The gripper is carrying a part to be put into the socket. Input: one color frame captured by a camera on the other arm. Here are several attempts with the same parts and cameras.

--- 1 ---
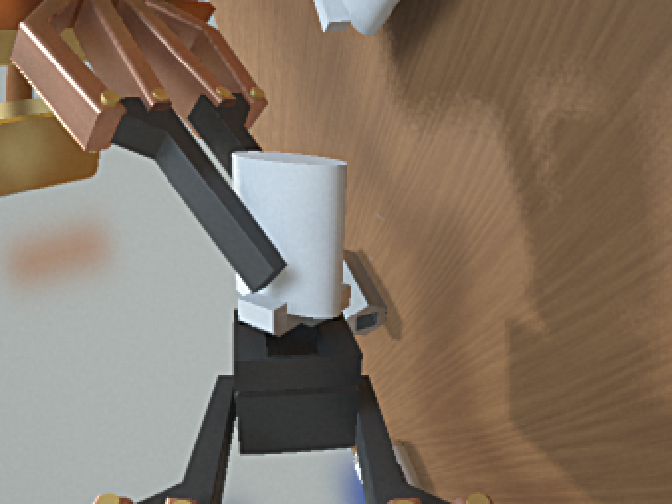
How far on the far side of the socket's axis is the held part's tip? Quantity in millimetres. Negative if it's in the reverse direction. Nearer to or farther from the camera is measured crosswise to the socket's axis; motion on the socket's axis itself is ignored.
2

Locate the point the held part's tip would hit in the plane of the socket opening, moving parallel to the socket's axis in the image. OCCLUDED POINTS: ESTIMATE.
(285, 325)

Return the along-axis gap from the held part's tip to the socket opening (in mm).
0

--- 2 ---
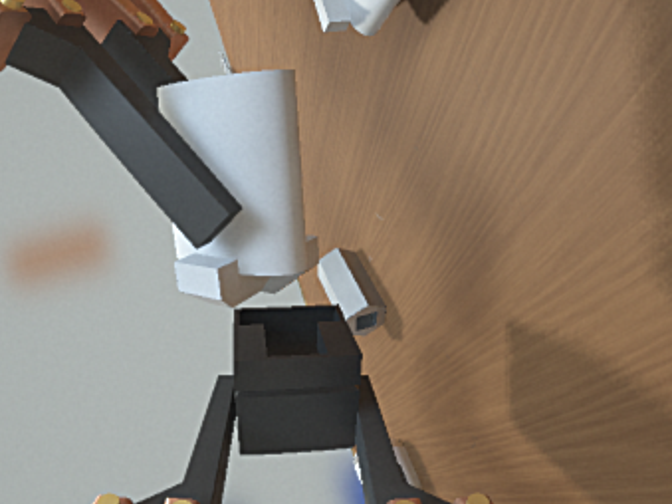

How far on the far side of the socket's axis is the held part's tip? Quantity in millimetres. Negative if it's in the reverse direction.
-20

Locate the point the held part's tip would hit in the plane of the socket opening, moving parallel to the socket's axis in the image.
(244, 368)

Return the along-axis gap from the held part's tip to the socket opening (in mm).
18

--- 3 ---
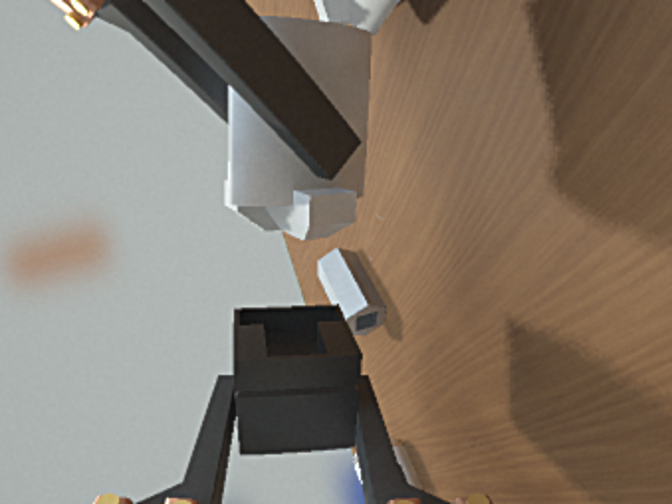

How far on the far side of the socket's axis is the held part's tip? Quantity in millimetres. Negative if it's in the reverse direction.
-12

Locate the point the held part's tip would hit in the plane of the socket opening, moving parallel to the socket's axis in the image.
(298, 352)

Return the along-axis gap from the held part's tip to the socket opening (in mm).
29

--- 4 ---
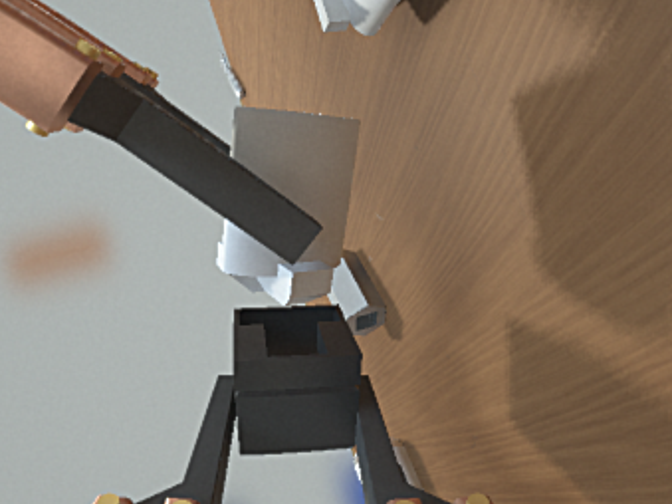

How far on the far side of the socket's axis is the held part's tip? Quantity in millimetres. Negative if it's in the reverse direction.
-3

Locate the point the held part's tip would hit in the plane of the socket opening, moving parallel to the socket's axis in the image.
(281, 335)

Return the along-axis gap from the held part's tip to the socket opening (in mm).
11

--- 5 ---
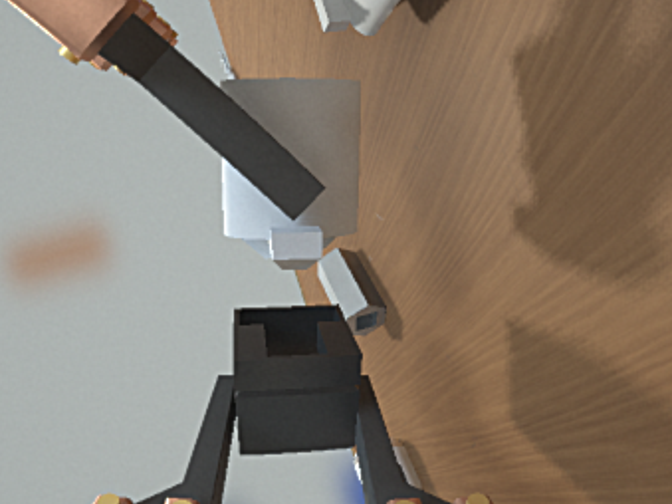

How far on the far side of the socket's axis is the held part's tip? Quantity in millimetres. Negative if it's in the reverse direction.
0

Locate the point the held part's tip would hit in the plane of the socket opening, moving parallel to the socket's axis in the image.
(291, 329)

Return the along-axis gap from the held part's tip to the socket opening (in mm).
19
